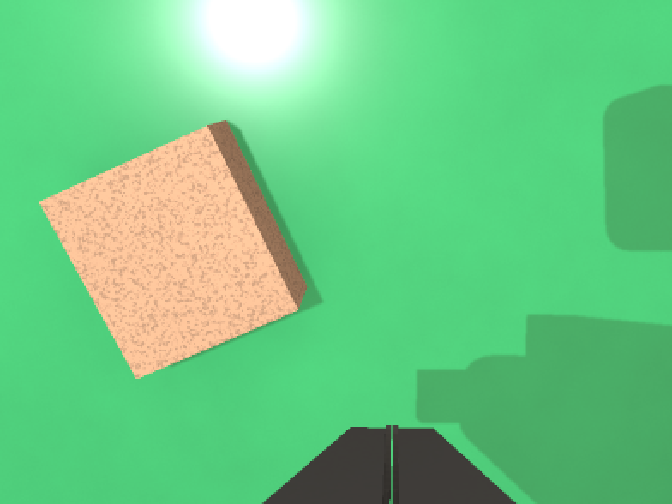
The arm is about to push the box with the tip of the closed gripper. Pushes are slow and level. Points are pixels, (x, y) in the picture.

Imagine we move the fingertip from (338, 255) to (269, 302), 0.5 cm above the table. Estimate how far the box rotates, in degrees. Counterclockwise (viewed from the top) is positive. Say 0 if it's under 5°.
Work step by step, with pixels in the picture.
In the picture, it goes mostly left.
The center of mass is at (182, 247). Projected to the push's height, it's at (188, 241).
The push's line passes below the center of mass.
Pushing left, below the center of mass, turns it clockwise.
Answer: -28
